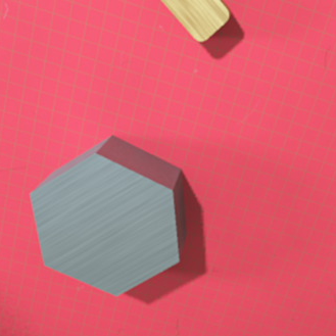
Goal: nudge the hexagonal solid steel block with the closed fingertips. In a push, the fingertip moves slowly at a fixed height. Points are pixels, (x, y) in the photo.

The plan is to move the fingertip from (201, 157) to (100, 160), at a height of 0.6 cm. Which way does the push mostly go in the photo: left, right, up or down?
left

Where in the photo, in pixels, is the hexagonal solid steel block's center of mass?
(114, 215)

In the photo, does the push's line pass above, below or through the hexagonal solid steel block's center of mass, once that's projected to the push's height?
Above it

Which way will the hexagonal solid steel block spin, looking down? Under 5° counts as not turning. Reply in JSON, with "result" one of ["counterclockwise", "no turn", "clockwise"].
{"result": "counterclockwise"}
